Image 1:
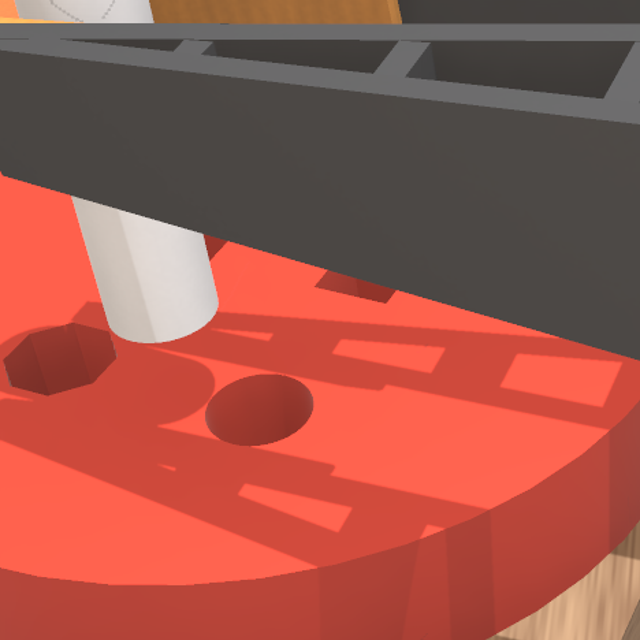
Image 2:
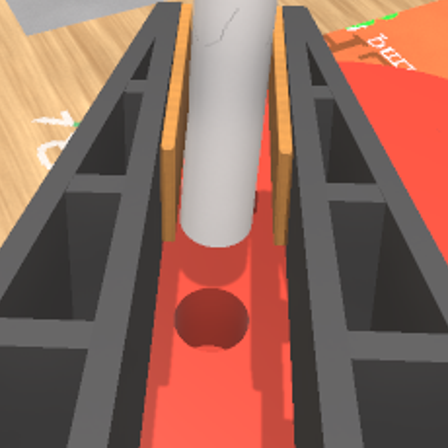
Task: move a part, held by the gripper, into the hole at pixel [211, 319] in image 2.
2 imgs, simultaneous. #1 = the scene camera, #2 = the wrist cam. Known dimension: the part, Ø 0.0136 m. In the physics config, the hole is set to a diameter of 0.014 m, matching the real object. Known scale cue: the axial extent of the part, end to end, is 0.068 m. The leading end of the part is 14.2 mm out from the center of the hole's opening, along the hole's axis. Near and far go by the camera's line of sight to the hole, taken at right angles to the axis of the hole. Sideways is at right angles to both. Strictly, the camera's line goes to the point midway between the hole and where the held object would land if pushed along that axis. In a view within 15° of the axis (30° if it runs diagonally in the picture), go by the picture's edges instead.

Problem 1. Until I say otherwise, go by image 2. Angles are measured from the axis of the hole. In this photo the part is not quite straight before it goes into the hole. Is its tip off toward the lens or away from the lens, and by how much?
Toward the lens, 2°

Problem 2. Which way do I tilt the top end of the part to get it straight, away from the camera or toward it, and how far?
Toward the camera, 2 degrees

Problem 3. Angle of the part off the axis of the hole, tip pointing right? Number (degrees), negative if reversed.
-2

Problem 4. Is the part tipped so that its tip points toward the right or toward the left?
Its tip points toward the left.

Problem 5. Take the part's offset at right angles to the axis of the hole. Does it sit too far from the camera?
Yes.

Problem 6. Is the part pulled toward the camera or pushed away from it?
pushed
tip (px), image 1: (163, 310)
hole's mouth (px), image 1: (259, 409)
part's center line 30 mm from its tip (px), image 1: (108, 98)
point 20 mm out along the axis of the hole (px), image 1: (234, 288)
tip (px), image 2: (215, 219)
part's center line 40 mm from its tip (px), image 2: (231, 43)
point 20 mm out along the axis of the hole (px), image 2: (215, 242)
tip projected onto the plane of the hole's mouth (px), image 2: (213, 271)
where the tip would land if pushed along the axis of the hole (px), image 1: (184, 393)
